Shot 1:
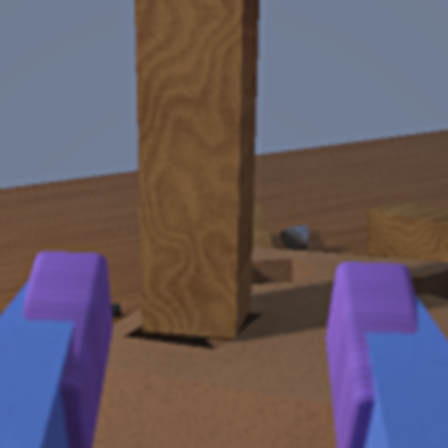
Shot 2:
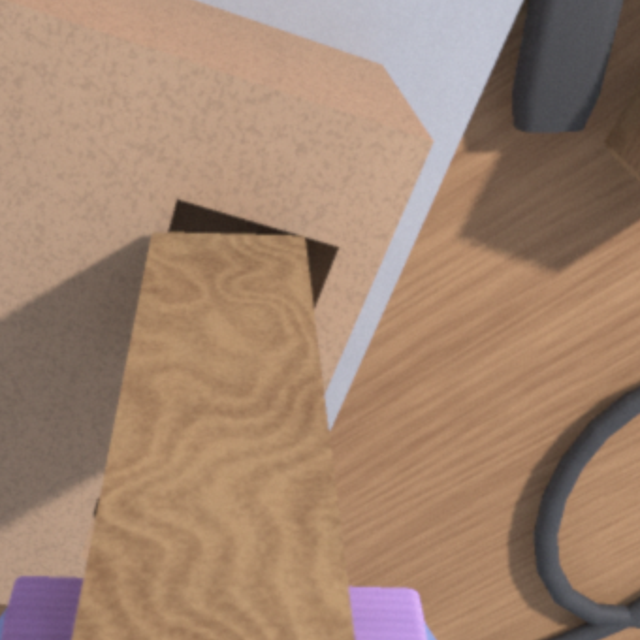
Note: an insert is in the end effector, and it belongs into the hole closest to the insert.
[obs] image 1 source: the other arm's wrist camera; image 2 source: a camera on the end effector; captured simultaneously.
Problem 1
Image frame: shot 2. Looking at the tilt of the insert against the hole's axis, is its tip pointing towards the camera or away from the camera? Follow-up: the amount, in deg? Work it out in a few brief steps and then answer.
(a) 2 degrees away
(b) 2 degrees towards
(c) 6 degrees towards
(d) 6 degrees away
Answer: If it were straight, the insert would be seen about 25° from end-on
It's seen about 23° from end-on
Its tail end leans 25 - 23 = 2° towards the camera, so its tip points away from the camera
Answer: a
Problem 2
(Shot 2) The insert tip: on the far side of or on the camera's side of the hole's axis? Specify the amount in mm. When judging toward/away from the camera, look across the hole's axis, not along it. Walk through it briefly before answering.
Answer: Shot 2: tip at [225, 305], hole at [232, 303]
Shot 1: tip at [198, 320], hole at [194, 325]
Let g be the gap along the axis, d the offset away from shot 2's camera, and s the offset to the right in shot 2
s ≈ -1.3 mm
In shot 2 it looks 0.1 mm out along the axis: 0.42 g + 0.91 d + 0.01 s = 0.1
In shot 1 it looks 1.1 mm out along the axis: 0.94 g + 0.34 d + 0.03 s = 1.1
Solving: g = 1.4 mm, d = -0.5 mm
Answer: camera's side, 0.5 mm
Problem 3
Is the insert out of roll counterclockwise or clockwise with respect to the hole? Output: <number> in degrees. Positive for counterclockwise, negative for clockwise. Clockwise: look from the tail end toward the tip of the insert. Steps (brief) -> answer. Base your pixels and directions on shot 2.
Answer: Across its tip, its midline runs from [160, 303] to [291, 307]
Matched to the hole, that would run from [163, 285] to [287, 324]
So it's rolled about 16° counterclockwise
Answer: 16
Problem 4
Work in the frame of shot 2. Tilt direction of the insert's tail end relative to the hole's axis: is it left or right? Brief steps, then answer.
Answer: Tip at [225, 305]
50 mm back along its center line: [220, 455]
If it were straight, that would be at [248, 465]
The difference has a component of 25.8 px left
At about 7.33 px/mm, that's 25.8 / 7.33 = 3.5 mm
Its tail end leans asin(3.5 / 50) = 4° that way, so its tip points right
Answer: left
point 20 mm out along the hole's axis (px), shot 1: [189, 255]
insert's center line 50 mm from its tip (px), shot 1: [199, 138]
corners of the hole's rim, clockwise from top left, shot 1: [122, 336], [175, 304], [263, 314], [216, 349]
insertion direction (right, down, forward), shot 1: [0.06, 0.94, 0.33]
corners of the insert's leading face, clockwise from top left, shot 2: [160, 237], [296, 240], [286, 368], [161, 364]
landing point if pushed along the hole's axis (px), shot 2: [225, 302]
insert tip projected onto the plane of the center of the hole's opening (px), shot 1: [198, 325]
